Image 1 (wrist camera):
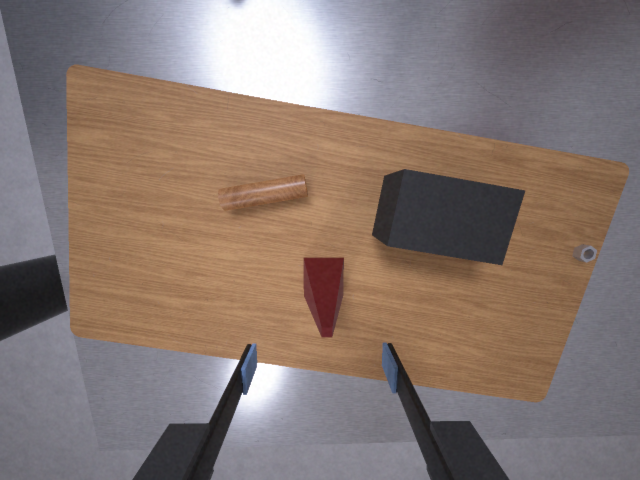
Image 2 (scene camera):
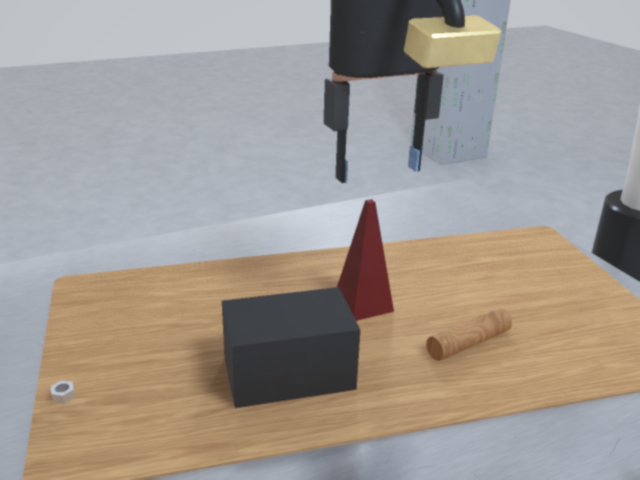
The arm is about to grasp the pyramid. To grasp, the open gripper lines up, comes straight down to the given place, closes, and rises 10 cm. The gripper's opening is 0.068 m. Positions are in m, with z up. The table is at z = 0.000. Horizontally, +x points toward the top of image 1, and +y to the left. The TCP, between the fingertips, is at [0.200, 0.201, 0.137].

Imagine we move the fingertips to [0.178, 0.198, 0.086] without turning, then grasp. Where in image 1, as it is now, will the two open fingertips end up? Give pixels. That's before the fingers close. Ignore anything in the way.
[278, 338] and [366, 337]

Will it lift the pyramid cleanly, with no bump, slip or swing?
No.
